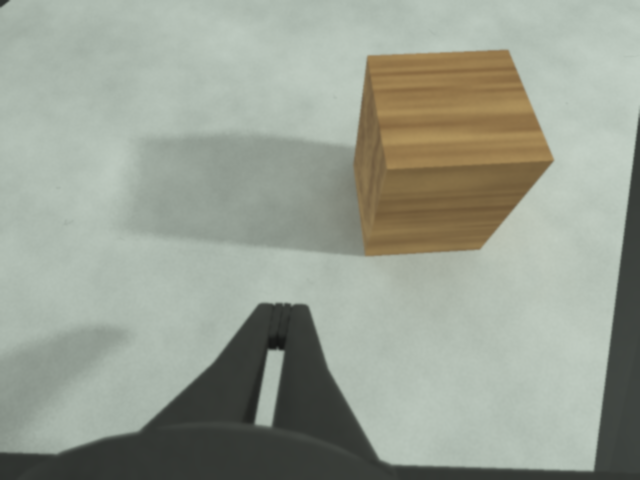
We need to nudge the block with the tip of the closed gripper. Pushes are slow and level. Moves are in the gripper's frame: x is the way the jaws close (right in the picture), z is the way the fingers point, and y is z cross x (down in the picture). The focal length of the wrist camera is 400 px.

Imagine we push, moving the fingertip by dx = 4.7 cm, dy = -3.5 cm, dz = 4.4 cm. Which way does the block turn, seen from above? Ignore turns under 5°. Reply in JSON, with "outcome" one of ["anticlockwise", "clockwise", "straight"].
{"outcome": "straight"}

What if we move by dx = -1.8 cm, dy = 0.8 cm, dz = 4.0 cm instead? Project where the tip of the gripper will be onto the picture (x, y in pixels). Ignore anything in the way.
[246, 263]

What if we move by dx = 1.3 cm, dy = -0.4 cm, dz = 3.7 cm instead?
[331, 239]

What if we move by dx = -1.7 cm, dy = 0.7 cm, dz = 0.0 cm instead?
[220, 330]
